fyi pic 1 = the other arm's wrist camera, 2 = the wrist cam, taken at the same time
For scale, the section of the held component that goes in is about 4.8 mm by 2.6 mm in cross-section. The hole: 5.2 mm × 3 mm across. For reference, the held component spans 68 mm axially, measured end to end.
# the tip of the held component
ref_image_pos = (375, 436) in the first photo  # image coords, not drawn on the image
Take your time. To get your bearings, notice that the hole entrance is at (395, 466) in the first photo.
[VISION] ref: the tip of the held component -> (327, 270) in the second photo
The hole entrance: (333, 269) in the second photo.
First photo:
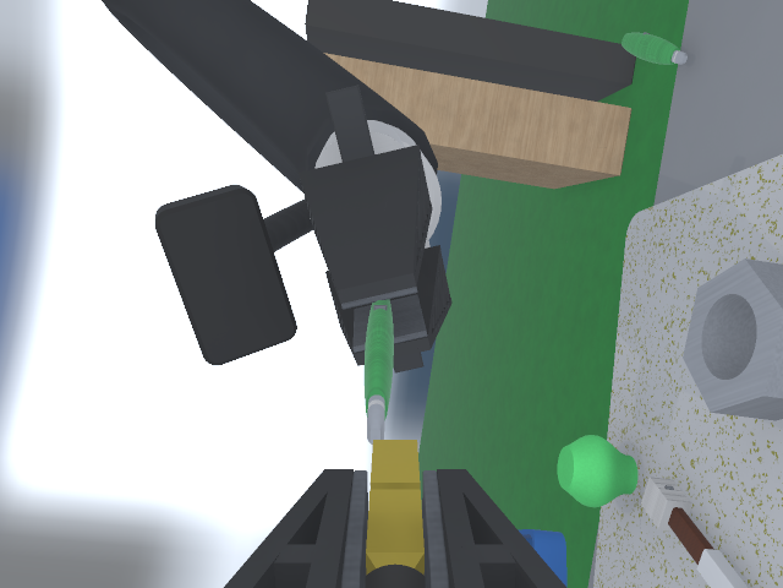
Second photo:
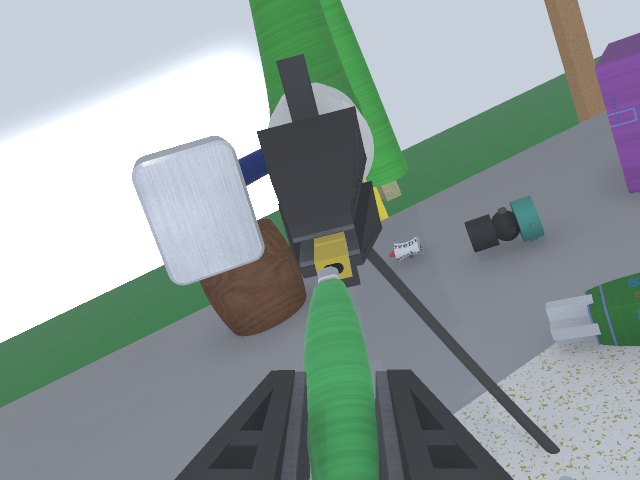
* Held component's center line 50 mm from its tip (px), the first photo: (380, 323)
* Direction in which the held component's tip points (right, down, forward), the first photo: [0.01, 0.28, -0.96]
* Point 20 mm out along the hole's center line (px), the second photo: (337, 308)
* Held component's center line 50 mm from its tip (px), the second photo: (340, 410)
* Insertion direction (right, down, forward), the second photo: [-0.02, -0.34, 0.94]
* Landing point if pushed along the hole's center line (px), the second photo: (326, 259)
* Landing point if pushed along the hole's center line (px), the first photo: (373, 460)

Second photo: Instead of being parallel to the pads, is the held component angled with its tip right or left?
Left

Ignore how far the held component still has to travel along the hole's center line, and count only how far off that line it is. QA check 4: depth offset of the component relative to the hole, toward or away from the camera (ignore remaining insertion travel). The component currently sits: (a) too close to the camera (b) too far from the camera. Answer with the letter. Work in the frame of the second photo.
a

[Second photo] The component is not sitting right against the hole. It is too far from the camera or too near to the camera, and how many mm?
Too near to the camera, by 2.8 mm.

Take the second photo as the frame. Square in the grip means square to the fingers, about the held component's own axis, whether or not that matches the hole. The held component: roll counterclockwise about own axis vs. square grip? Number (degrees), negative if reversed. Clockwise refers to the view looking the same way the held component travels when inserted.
+13

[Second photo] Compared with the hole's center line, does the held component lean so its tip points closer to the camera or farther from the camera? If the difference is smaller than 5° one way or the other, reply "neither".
neither

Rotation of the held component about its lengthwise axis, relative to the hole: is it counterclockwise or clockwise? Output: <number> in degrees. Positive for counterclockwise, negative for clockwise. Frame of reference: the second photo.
0

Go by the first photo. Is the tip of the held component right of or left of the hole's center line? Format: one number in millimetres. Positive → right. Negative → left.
-3.0

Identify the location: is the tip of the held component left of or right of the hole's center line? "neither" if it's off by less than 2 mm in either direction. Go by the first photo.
Left
